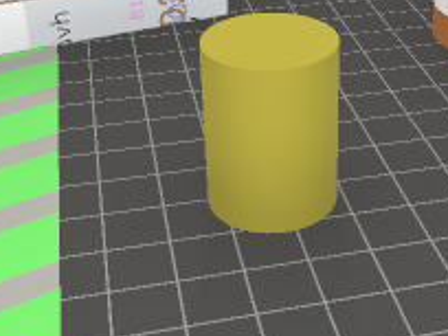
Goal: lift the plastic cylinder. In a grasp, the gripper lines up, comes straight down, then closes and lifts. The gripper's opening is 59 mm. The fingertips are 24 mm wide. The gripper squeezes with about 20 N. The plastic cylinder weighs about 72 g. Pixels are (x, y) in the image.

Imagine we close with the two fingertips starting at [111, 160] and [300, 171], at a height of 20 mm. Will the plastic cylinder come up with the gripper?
No
